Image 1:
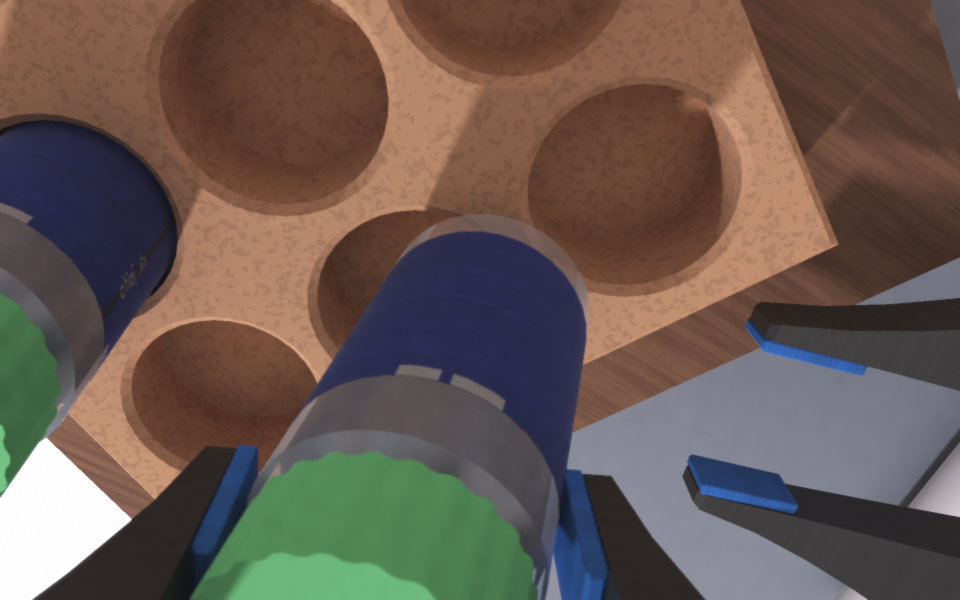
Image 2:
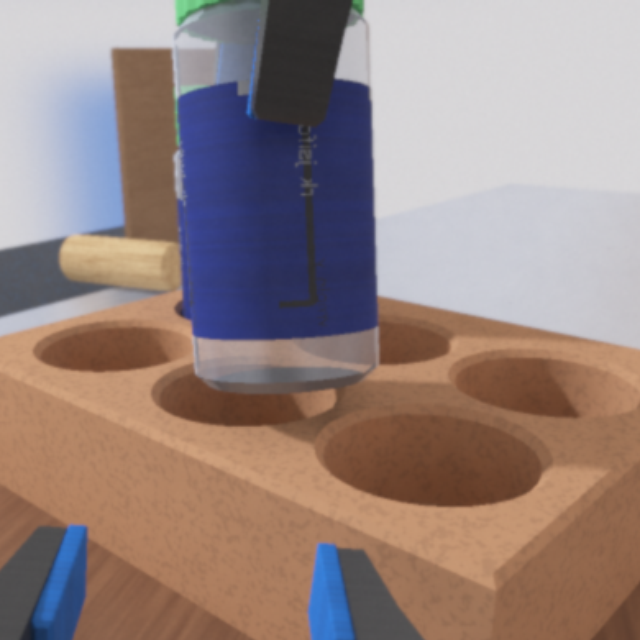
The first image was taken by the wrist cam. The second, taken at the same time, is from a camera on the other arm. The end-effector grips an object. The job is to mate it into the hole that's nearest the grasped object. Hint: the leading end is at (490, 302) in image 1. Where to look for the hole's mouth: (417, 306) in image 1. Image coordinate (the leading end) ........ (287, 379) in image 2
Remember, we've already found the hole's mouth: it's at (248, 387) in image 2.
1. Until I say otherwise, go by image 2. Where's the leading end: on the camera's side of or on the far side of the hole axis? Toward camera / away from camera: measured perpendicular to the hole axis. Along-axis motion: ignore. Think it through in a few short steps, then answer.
Image 2: leading end at (287, 379), hole at (248, 387)
Image 1: leading end at (490, 302), hole at (417, 306)
Let g be the gap along the axis, d the offset away from image 2's camera, and s the offset to the right in image 2
s ≈ 6.6 mm
In image 2 it looks 1.1 mm out along the axis: 0.93 g + 0.37 d - 0.01 s = 1.1
In image 1 it looks 10.6 mm across the axis (right is positive): -0.99 d + 0.17 s = 10.6
Solving: g = 5.1 mm, d = -9.6 mm
=> camera's side

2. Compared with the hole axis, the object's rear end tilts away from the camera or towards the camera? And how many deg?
away, 11°
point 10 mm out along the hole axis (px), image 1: (413, 341)
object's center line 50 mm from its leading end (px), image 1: (399, 541)
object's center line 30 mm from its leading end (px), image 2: (278, 188)
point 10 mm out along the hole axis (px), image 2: (246, 332)
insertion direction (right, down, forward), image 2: [0.01, 0.93, 0.37]
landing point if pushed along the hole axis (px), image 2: (287, 407)
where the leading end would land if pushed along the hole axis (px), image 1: (489, 286)

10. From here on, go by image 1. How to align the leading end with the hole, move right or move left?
left

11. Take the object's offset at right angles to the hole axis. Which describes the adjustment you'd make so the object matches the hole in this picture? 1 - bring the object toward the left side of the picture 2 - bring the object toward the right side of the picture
1

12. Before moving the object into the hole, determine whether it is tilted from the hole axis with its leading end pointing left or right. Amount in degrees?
right, 12°
